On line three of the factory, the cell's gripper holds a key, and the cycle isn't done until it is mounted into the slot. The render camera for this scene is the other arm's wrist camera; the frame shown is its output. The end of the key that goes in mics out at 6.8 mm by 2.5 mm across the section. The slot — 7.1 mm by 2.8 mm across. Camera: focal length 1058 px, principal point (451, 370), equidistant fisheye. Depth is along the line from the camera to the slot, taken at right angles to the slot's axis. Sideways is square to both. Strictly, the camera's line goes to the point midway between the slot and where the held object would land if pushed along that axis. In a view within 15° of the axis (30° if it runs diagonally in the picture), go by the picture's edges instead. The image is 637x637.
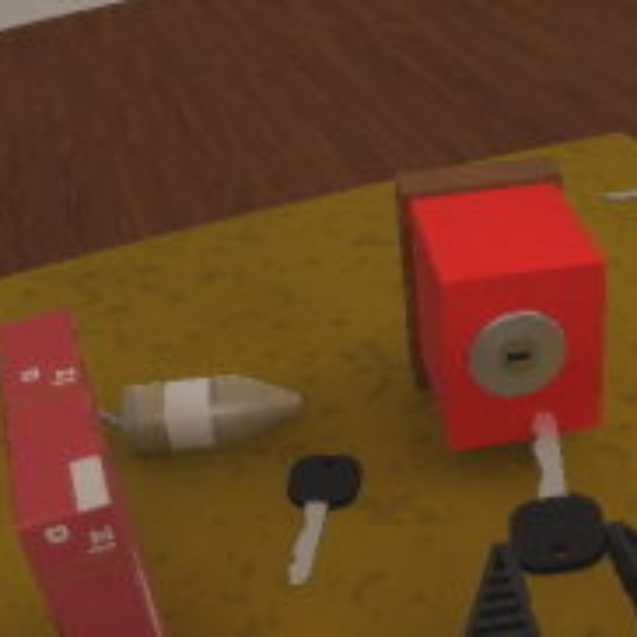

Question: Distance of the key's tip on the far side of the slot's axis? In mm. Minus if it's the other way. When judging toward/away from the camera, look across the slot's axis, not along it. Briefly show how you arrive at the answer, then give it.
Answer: Tip at (541, 414), slot at (518, 356)
Gap along the axis ≈ 23.2 mm
Pushed straight in, it lands at (520, 366)
Its miss has a component of 9.6 px further from the camera
Scale that way ≈ 2.82 px/mm
Offset = 9.6 / 2.82 = 3.4 mm
Answer: 3.4

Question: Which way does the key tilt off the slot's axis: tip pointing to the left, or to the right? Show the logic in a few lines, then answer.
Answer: Tip at (541, 414)
50 mm back along its center line: (559, 548)
If it were straight, that would be at (597, 542)
The difference has a component of 37.3 px to the left
At about 4.34 px/mm, that's 37.3 / 4.34 = 8.6 mm
Its tail end leans asin(8.6 / 50) = 10° that way, so its tip points to the right
Answer: right

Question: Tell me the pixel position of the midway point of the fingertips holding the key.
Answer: (557, 542)

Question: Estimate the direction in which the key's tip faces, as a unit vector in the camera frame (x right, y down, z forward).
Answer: [-0.02, -0.59, 0.81]
